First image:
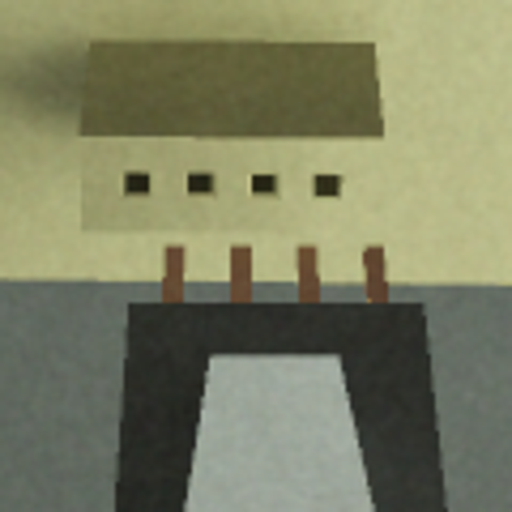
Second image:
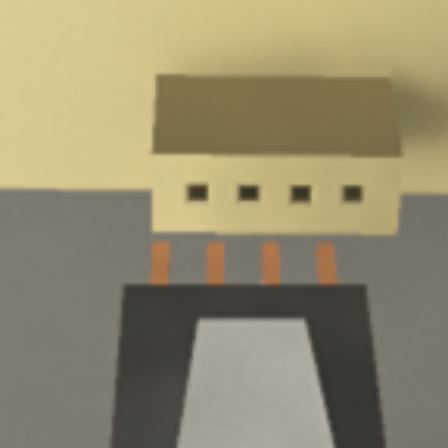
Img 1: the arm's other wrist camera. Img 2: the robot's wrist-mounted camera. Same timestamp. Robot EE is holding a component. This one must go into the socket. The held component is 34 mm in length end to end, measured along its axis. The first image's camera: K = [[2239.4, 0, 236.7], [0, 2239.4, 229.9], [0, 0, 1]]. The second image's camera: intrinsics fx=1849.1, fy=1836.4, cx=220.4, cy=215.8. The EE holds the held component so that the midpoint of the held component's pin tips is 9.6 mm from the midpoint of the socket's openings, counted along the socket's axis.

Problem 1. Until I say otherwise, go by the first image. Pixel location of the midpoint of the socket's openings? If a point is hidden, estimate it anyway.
x=231, y=186
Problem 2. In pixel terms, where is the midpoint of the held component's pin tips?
x=274, y=254
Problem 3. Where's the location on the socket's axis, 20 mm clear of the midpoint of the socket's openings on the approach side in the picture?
x=230, y=332
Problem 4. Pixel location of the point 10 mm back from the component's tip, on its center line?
x=275, y=333
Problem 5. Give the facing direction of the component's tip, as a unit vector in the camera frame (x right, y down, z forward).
[0.00, -0.57, 0.82]
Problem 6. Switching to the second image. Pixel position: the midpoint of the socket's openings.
x=275, y=195
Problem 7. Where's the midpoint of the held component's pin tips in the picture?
x=243, y=249
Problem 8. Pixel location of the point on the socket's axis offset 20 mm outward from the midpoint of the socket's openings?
x=281, y=316
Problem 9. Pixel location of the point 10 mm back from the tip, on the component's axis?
x=244, y=310
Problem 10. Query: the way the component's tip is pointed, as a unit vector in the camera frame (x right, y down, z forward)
[0.00, -0.53, 0.85]
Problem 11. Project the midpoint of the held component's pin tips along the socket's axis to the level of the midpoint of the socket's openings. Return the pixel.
x=242, y=194
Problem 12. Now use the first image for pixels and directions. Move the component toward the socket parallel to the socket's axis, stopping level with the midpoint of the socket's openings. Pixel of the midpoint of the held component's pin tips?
x=272, y=187
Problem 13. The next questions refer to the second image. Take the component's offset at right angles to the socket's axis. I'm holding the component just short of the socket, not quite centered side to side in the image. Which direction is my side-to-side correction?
Rightward.
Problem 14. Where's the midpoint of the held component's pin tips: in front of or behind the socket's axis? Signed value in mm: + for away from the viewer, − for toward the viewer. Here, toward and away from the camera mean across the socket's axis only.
0
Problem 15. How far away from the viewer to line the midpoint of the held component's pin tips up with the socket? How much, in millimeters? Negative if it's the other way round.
0
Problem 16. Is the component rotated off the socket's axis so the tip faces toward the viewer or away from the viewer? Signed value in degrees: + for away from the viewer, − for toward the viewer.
2
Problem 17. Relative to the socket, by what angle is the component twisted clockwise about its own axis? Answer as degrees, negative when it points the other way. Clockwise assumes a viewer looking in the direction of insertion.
-1
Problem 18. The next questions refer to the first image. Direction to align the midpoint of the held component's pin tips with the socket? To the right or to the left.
left
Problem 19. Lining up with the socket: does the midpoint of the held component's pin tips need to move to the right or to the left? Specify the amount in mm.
left, 3 mm
